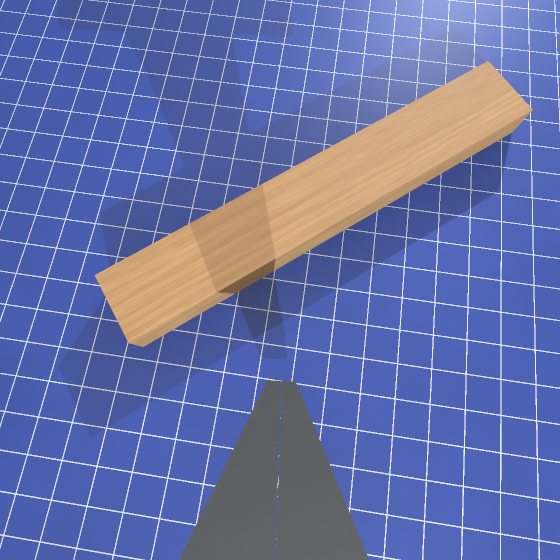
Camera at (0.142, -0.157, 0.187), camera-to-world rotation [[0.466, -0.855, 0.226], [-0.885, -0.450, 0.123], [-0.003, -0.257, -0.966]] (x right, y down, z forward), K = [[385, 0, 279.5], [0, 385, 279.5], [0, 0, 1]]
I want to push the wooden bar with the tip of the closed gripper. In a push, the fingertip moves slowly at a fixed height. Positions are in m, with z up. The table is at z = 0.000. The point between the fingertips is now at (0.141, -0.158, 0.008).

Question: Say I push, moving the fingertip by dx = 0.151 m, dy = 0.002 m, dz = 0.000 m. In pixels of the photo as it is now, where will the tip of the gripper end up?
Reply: (408, 127)

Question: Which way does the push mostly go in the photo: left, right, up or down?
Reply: up

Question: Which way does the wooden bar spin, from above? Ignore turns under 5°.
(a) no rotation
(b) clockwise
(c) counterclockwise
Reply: c
